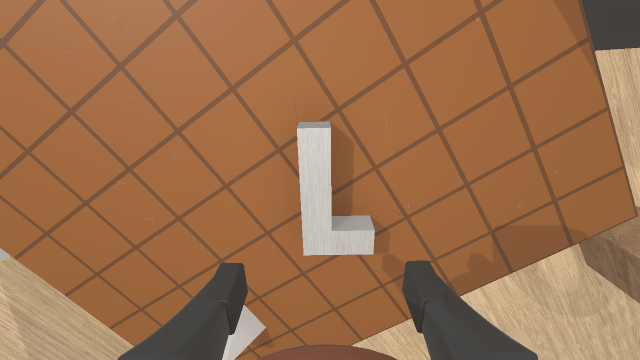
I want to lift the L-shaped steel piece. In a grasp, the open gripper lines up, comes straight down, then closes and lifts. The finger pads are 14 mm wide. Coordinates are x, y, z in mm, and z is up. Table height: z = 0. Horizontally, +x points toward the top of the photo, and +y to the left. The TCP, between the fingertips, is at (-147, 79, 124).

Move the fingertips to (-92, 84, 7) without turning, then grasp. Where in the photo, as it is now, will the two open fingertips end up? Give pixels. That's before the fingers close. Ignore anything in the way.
(271, 109) and (361, 107)

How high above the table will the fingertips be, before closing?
7 mm

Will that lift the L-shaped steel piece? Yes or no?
No

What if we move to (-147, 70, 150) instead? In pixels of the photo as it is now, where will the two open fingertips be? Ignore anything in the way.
(250, 334) and (451, 332)

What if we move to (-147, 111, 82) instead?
(208, 225) and (326, 223)

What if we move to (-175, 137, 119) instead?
(136, 316) and (274, 314)

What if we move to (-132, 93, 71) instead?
(241, 193) and (356, 192)

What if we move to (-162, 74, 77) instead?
(276, 242) and (386, 241)

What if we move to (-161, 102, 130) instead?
(192, 314) and (350, 312)

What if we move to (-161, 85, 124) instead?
(234, 301) and (385, 299)

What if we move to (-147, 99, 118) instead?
(204, 268) and (354, 267)
